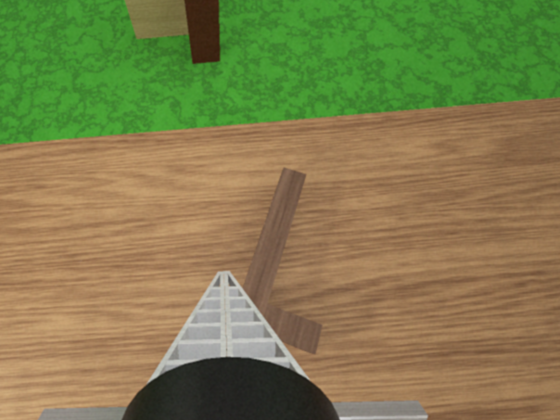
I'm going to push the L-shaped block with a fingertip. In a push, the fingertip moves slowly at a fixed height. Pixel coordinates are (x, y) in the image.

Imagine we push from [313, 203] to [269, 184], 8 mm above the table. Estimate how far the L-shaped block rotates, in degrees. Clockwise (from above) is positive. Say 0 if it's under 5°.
-20
